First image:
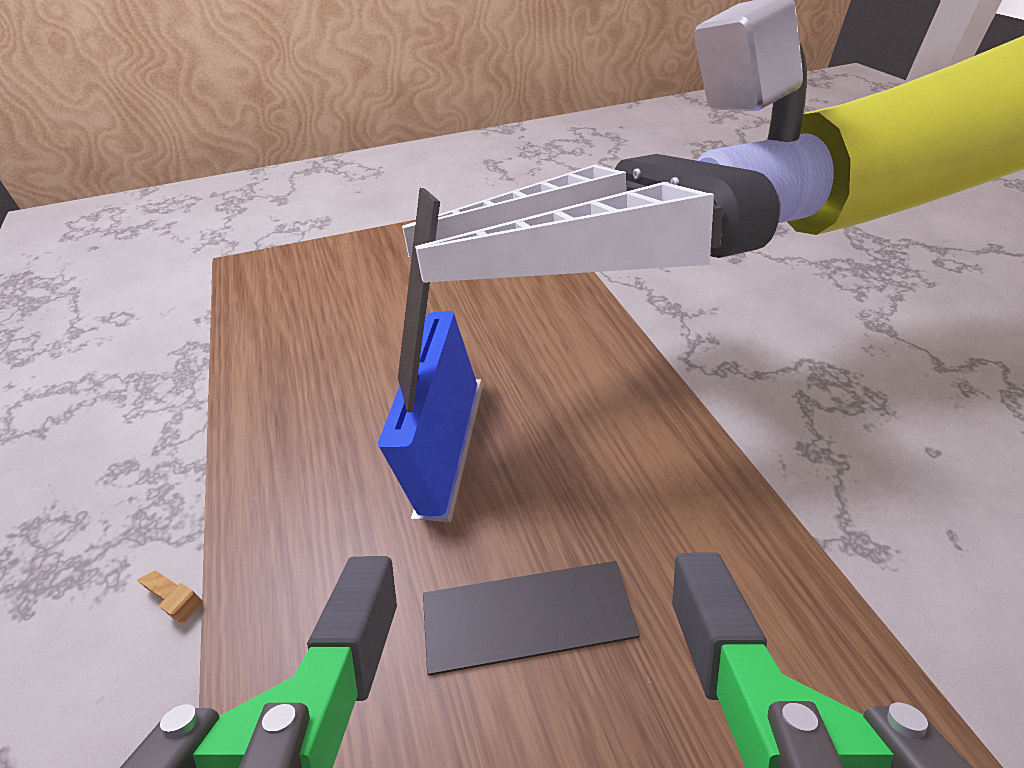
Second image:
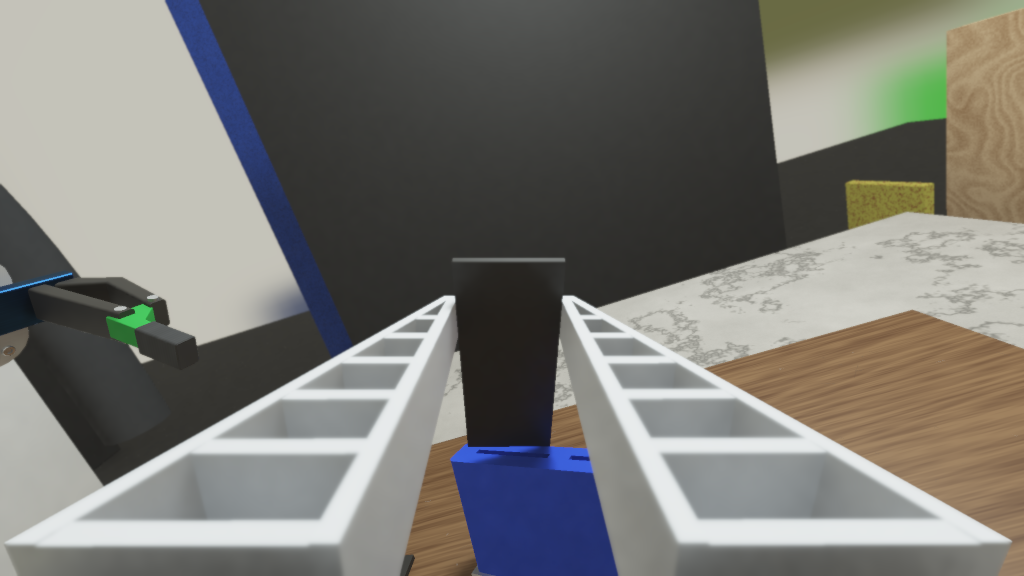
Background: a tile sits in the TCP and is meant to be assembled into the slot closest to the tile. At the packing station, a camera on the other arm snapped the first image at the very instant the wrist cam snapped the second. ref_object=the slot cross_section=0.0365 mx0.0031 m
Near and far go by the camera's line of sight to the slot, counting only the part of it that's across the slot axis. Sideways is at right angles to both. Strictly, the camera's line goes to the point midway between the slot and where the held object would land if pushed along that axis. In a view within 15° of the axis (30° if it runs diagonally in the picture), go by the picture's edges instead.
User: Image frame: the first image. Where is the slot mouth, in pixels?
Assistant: (407, 401)

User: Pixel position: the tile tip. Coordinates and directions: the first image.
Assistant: (404, 394)

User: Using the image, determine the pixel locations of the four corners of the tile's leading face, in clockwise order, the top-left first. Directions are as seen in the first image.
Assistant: (397, 378), (402, 379), (412, 412), (407, 412)

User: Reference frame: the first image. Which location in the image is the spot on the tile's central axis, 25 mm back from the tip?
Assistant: (410, 347)

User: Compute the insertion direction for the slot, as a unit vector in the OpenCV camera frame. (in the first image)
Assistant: [0.19, 0.71, 0.68]

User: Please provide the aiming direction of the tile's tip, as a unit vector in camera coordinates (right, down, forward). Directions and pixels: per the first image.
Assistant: [-0.18, 0.90, 0.40]

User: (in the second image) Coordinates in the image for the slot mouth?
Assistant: (511, 453)

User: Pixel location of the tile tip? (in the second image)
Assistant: (508, 444)

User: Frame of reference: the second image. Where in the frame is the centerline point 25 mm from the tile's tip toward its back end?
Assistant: (508, 406)

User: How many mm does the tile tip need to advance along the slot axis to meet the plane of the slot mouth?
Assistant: 4.4 mm

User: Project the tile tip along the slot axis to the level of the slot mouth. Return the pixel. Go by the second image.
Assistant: (511, 453)

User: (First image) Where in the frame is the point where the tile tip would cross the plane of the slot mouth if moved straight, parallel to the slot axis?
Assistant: (407, 401)

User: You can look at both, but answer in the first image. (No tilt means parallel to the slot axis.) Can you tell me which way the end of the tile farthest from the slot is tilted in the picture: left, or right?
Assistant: Right

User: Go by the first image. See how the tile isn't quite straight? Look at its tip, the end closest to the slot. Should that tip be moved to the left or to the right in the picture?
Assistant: Right

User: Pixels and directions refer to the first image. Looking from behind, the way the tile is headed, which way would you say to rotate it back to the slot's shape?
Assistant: Clockwise.

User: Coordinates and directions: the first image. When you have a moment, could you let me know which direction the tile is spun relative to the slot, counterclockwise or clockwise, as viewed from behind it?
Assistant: Counterclockwise

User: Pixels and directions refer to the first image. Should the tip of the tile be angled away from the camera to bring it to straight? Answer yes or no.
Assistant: yes

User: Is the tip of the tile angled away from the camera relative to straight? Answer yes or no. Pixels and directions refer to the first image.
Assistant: no

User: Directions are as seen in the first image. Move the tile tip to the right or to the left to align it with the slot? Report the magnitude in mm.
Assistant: 0.0 mm
